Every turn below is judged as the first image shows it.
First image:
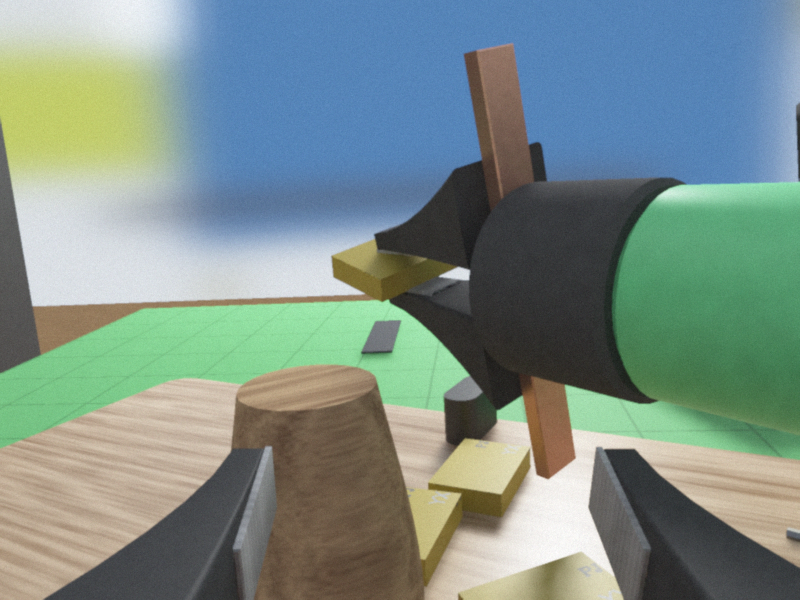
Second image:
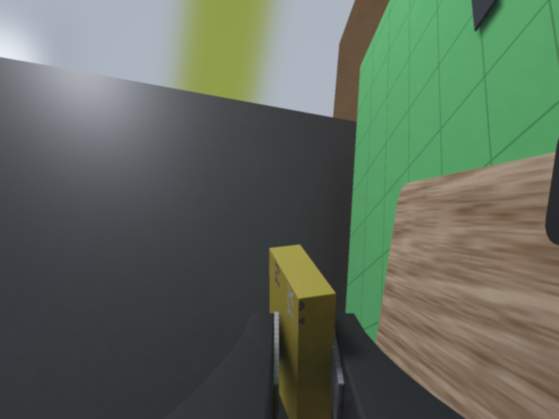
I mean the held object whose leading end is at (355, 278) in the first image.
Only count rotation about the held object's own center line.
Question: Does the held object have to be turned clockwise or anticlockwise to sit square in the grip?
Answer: Anticlockwise
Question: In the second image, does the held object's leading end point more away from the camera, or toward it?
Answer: Away
